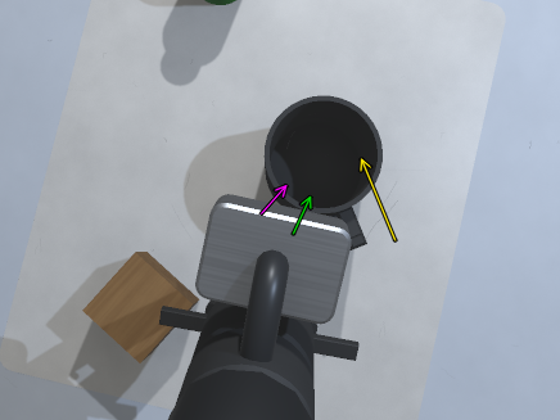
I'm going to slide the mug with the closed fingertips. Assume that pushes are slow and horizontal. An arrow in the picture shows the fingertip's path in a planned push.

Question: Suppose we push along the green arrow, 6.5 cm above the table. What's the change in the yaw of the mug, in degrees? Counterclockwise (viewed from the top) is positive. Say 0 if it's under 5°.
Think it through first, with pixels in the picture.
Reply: The push goes from (293, 233) to (310, 197).
In the picture, it goes mostly up.
The center of mass is at (321, 170).
The push's line passes through the center of mass.
Pushing up, through the center of mass, slides it with almost no turn.
Answer: 0
